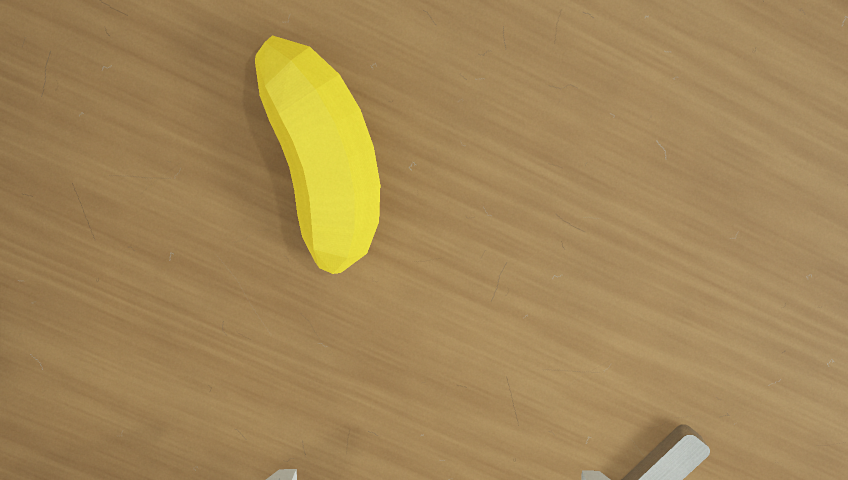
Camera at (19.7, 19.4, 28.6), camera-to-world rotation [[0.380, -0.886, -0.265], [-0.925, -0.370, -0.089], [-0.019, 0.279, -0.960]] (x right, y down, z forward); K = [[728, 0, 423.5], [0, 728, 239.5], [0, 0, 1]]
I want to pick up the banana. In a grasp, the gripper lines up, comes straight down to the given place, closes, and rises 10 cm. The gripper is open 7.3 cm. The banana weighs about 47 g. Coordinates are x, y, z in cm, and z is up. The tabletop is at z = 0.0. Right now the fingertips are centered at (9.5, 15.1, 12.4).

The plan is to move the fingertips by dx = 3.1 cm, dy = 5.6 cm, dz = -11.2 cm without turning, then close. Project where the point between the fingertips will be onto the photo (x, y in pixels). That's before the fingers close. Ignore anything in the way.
(335, 192)

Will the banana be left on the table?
No.
